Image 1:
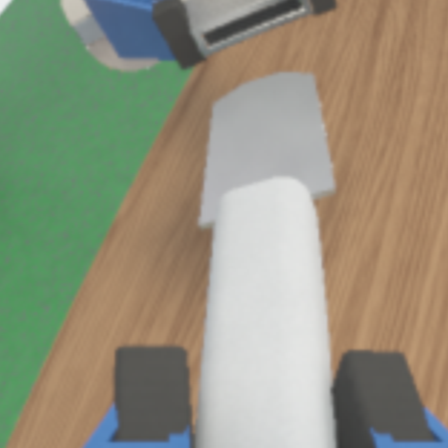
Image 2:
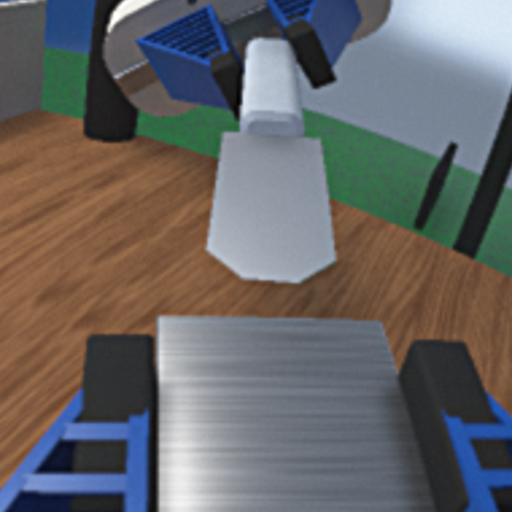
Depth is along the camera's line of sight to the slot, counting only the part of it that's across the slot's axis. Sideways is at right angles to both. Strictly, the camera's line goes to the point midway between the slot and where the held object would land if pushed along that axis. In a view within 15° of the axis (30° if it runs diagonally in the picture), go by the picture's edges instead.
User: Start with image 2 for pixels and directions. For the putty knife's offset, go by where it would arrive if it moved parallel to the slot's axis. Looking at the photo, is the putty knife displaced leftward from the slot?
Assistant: No
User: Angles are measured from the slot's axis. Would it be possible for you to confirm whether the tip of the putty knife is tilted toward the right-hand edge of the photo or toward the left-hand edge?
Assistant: It is tilted toward the left-hand edge.
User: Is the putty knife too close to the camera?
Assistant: No.
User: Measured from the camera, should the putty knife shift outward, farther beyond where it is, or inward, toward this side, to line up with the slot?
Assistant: Inward
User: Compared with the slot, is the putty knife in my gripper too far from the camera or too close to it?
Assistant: It's too far from the camera.
